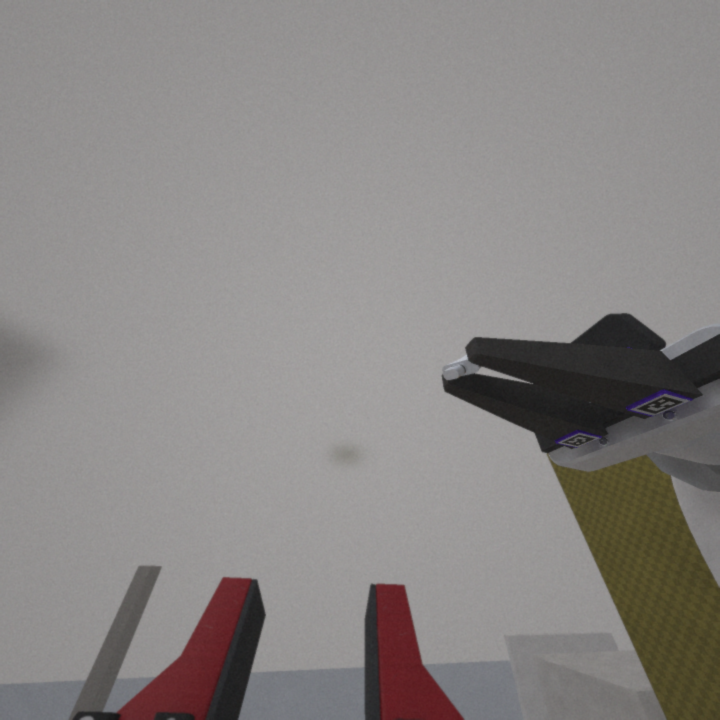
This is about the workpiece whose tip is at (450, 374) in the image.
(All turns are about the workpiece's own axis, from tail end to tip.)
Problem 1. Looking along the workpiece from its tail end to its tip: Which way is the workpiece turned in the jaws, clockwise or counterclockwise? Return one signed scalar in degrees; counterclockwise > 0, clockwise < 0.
28
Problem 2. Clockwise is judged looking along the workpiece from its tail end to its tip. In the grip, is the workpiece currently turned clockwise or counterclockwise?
Counterclockwise
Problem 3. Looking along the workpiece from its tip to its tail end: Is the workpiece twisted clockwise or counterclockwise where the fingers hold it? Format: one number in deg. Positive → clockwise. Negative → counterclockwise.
28
